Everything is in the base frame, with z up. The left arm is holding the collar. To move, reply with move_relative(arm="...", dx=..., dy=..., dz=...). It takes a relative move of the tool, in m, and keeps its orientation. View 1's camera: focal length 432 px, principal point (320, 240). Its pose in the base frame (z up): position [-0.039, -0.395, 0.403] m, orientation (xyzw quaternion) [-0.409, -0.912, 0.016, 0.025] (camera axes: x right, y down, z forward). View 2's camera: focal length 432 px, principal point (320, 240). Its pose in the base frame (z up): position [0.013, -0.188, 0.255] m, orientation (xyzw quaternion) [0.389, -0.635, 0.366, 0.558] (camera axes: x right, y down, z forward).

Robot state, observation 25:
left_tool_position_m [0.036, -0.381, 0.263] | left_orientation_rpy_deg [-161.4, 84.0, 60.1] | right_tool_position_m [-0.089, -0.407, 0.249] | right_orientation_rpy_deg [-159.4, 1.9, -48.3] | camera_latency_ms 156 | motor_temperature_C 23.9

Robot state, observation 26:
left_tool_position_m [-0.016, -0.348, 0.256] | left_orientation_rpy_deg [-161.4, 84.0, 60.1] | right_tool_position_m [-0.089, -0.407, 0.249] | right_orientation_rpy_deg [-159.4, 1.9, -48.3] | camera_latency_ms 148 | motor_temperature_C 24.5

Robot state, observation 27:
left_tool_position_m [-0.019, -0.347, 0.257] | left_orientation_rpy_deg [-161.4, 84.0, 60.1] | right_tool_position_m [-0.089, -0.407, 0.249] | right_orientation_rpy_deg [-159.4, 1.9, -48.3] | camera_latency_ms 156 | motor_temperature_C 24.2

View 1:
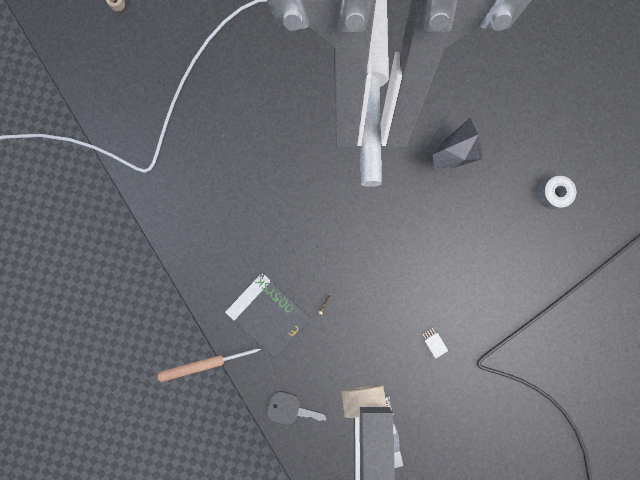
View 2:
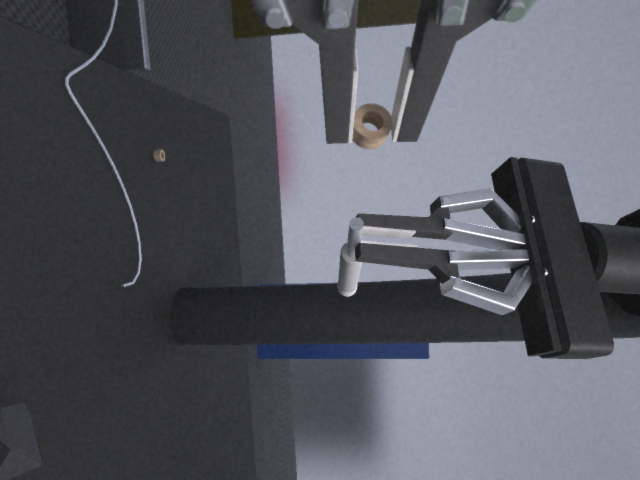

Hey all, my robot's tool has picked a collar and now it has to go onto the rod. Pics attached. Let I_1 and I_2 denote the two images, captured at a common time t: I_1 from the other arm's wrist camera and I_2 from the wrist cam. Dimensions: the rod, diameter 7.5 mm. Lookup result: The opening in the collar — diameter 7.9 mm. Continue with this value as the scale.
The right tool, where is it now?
[-0.089, -0.407, 0.249]
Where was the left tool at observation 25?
[0.036, -0.381, 0.263]
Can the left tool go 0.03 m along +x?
move_relative(arm="left", dx=0.030, dy=0.000, dz=0.000)
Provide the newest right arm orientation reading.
[-159.4, 1.9, -48.3]
